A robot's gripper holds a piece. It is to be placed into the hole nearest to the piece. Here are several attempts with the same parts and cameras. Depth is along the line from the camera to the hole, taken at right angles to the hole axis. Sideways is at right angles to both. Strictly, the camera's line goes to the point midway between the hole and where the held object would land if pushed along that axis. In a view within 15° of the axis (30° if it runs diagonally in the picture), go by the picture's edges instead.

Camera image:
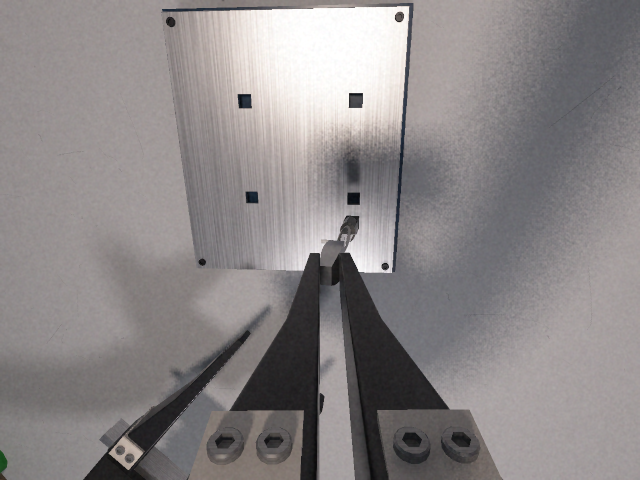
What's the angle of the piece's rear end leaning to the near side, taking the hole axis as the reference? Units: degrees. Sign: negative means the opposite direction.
1

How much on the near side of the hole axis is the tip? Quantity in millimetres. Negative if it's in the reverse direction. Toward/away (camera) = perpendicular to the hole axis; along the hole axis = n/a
-6.7

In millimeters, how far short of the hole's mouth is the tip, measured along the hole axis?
Hard to tell when looking along the axis: probably 16 to 43 mm. A look from the side would help.

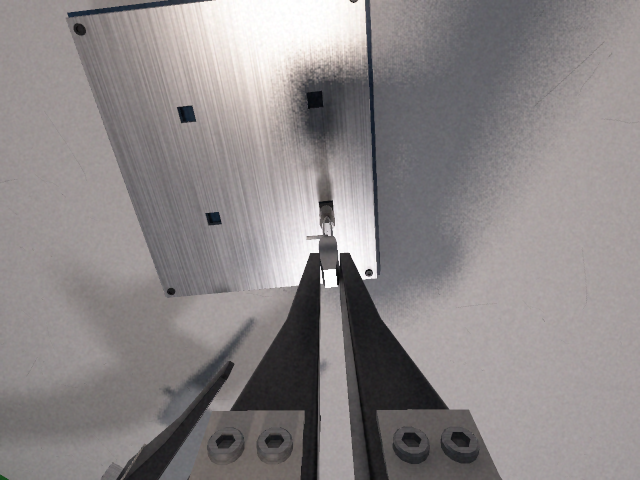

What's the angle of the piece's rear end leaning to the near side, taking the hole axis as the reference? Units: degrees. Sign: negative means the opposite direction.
0

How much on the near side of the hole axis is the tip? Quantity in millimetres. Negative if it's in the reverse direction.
-0.2
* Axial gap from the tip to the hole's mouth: 1.6 mm

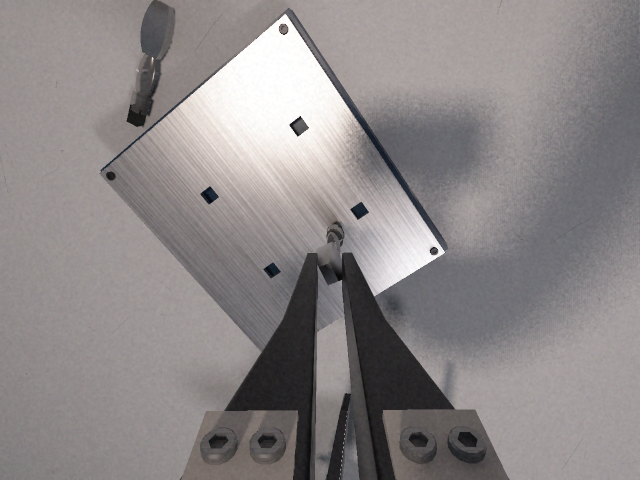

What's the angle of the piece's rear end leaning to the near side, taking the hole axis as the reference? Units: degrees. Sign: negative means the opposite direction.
4

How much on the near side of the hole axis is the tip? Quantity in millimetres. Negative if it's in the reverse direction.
-8.6
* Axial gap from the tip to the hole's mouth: 5.0 mm

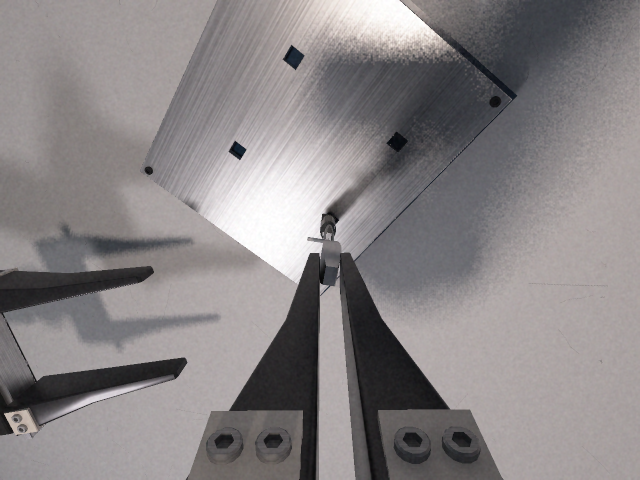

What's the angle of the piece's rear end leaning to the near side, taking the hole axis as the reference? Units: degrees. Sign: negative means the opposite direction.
11

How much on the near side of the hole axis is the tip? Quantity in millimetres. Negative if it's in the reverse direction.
1.0
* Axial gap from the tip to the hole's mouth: 2.7 mm

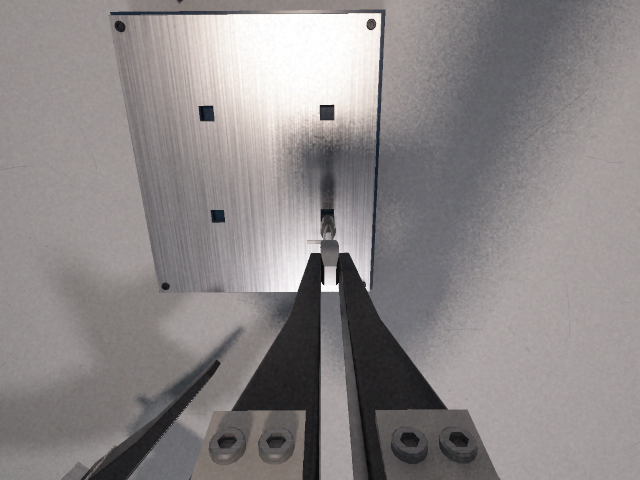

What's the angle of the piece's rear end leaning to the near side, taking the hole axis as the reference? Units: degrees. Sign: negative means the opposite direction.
0

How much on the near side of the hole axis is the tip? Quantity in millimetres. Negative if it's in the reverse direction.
0.0
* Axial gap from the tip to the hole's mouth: 9.2 mm
